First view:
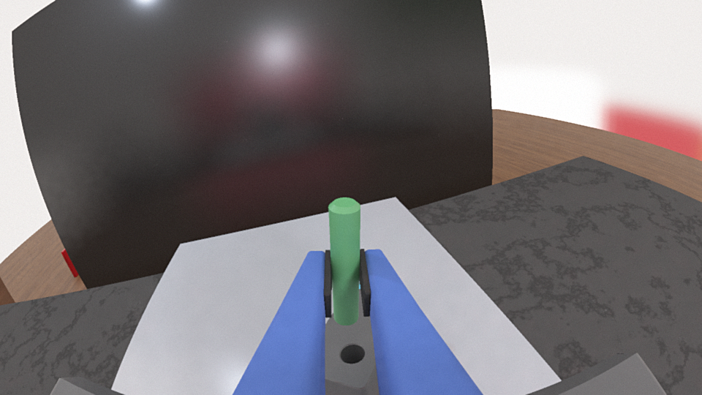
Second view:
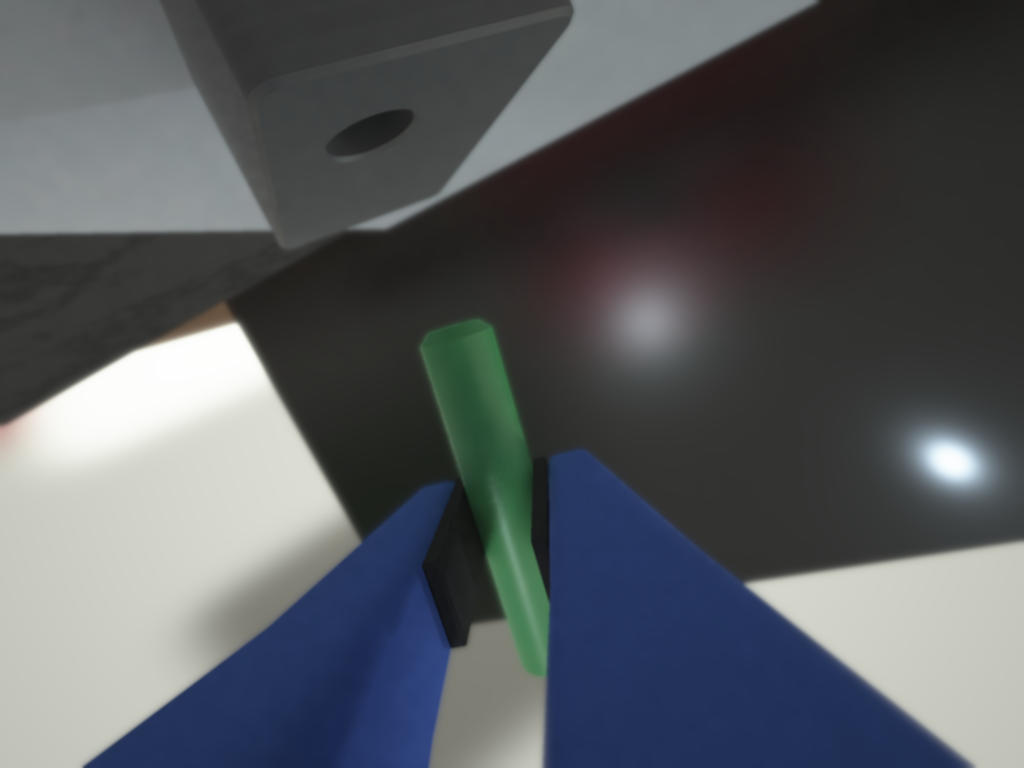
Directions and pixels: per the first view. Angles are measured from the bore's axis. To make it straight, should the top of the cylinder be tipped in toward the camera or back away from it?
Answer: It should be tipped 3 degrees back away from the camera.

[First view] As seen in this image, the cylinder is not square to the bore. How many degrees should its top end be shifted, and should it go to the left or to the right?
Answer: 8 degrees, to the left

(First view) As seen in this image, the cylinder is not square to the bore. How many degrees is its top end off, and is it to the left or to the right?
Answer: 8 degrees, to the right

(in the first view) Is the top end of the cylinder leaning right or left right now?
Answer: Right

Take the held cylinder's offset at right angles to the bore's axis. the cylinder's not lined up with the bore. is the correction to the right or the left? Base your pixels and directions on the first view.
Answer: to the left
